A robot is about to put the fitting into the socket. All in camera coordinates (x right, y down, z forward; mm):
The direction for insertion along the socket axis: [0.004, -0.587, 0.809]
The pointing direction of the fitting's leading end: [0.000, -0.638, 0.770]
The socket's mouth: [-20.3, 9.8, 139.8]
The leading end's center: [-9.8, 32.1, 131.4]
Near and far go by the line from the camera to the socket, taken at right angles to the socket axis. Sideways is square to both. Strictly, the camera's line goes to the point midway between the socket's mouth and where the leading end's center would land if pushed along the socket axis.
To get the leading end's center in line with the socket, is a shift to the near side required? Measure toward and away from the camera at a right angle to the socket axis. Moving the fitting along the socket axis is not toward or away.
Yes
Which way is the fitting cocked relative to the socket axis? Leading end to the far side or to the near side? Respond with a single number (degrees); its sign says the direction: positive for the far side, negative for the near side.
-4
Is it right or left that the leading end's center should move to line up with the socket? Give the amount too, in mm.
13 mm left
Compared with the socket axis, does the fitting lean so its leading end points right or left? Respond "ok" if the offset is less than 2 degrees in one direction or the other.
ok
